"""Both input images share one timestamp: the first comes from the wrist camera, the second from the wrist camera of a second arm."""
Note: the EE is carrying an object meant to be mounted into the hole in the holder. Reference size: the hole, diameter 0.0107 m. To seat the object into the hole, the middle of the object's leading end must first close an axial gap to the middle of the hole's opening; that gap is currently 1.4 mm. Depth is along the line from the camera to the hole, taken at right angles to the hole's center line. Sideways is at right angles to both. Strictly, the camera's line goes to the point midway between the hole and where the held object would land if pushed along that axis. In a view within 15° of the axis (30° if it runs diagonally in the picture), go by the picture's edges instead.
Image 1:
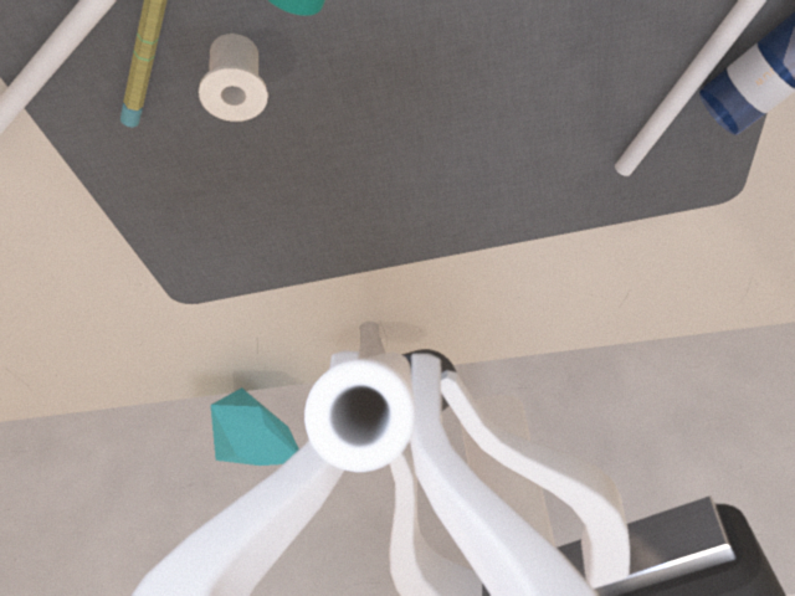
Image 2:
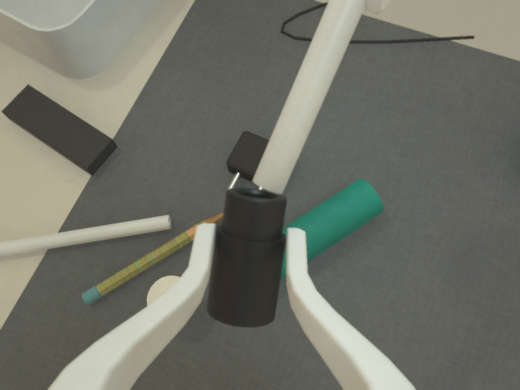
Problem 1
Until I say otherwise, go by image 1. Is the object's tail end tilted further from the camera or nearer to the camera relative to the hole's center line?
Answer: nearer
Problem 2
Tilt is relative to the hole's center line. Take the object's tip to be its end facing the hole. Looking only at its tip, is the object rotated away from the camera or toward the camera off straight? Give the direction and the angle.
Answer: Away from the camera, 15.3°
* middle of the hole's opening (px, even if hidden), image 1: x=393, y=397
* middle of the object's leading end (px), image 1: x=392, y=370
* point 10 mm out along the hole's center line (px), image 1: x=383, y=402
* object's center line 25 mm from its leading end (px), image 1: x=389, y=373
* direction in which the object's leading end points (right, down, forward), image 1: [0.01, 0.06, 1.00]
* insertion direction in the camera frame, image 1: [0.27, 0.00, 0.96]
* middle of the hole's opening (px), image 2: x=256, y=193
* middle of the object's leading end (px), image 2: x=267, y=186
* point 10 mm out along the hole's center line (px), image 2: x=261, y=159
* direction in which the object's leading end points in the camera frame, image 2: [-0.39, 0.90, 0.21]
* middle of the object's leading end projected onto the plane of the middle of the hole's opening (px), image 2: x=266, y=191
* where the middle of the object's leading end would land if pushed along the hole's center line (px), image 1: x=393, y=370
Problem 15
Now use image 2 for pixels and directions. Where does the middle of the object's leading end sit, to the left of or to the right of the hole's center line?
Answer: right
